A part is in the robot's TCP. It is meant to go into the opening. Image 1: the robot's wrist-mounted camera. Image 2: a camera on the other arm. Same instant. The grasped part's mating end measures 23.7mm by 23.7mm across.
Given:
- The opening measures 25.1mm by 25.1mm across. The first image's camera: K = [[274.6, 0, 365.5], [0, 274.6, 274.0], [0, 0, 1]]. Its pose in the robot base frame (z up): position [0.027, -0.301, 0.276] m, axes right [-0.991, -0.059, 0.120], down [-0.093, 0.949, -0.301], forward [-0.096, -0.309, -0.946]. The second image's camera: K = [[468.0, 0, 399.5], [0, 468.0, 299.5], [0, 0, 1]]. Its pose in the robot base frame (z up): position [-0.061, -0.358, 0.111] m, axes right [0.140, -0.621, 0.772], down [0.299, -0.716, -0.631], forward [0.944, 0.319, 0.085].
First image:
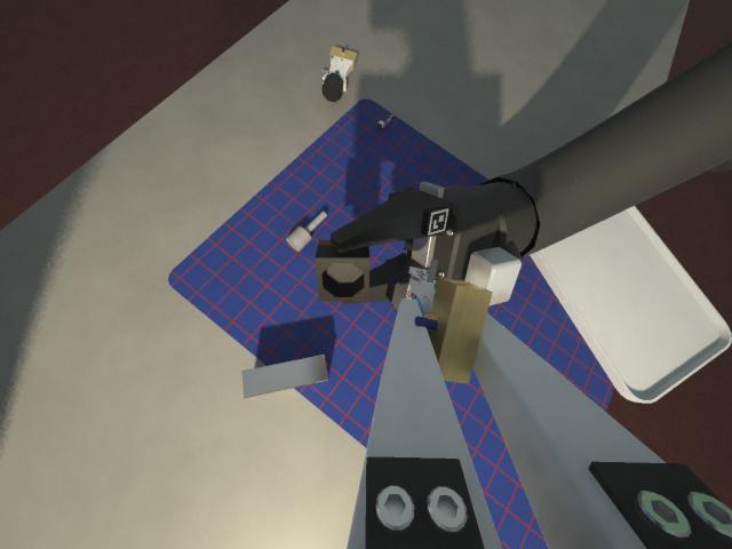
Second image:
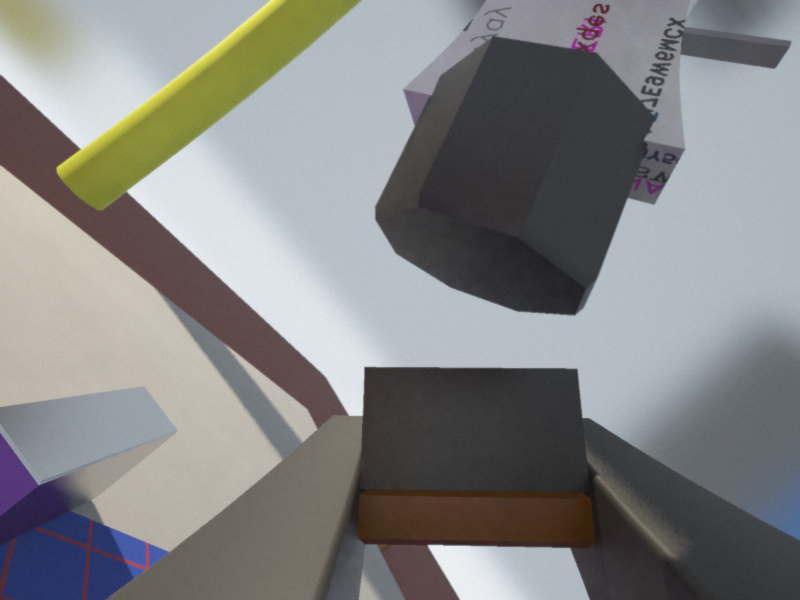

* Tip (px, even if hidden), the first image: (406, 289)
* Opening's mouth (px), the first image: (343, 280)
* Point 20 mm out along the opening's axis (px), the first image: (341, 301)
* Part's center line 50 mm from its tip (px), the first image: (437, 315)
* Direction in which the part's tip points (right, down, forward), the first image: [-0.11, -0.16, 0.98]
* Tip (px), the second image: (476, 268)
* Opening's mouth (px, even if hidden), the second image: (459, 381)
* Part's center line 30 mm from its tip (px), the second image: (570, 50)
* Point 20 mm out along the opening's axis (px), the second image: (457, 277)
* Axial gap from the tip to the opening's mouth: 7.4 mm
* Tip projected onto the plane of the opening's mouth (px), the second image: (478, 334)
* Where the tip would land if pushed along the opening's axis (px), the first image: (404, 282)
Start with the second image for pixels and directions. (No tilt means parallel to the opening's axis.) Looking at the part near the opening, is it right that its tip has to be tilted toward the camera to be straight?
Yes
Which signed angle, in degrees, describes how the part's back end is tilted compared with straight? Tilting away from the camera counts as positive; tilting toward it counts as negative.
-2.0°
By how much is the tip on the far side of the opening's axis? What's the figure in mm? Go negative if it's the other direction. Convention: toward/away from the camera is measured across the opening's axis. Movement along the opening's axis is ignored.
-37.1
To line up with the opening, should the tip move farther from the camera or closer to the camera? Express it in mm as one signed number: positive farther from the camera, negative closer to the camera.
+37.1
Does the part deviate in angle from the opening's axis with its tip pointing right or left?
Left
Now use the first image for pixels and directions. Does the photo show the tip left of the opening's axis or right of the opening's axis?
Right
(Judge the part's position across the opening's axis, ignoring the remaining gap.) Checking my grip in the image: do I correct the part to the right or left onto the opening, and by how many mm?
Left, 36.8 mm
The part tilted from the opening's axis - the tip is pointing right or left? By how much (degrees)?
Left, 7.1°
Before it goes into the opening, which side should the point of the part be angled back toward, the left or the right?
It should be angled back toward the right.
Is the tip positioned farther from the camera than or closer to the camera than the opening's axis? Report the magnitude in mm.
Farther, 5.8 mm
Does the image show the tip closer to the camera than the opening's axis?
No
